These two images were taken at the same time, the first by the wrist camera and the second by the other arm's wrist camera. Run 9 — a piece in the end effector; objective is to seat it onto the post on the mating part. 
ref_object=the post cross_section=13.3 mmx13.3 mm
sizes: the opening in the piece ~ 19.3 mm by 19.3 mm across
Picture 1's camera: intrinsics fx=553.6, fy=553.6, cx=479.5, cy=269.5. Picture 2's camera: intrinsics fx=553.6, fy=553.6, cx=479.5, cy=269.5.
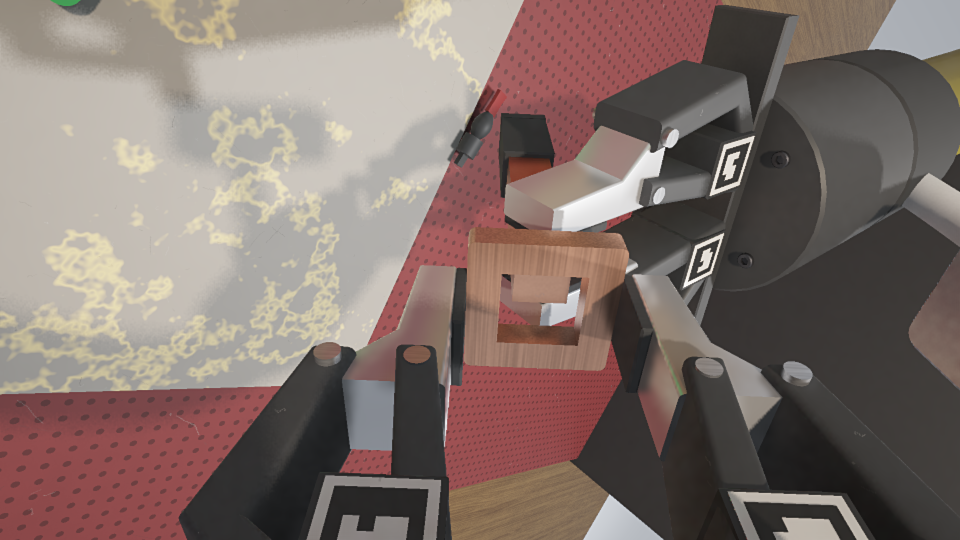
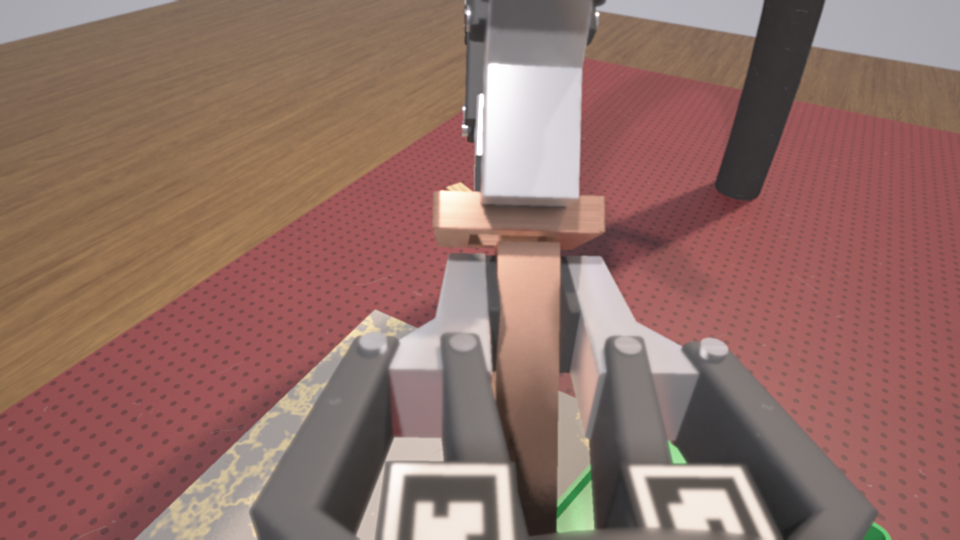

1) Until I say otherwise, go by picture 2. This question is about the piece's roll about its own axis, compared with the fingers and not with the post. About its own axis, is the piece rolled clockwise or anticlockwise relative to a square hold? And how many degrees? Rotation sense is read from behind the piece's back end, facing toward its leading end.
0.0 degrees
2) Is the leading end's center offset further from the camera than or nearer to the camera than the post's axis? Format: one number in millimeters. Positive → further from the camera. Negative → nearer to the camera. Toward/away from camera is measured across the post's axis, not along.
+0.2
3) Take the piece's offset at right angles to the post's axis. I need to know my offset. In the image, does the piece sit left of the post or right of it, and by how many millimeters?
Left of it, 3.3 mm
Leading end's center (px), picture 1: [538, 293]
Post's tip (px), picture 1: [542, 279]
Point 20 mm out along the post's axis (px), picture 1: [549, 332]
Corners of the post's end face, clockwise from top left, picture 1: [516, 254], [573, 257], [566, 303], [512, 301]
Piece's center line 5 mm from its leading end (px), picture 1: [540, 305]
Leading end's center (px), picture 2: [511, 240]
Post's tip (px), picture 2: [525, 245]
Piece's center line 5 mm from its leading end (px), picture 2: [511, 219]
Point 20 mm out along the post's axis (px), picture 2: [526, 158]
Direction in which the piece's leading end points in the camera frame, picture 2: [-0.02, 1.00, -0.07]
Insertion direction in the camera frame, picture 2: [-0.02, 1.00, -0.07]
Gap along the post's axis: 1.0 mm
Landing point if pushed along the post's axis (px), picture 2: [511, 245]
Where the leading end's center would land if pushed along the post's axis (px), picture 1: [538, 290]
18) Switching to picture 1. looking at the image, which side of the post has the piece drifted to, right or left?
left
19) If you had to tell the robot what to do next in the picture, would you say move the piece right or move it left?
I'd say move it right.
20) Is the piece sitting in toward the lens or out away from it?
out
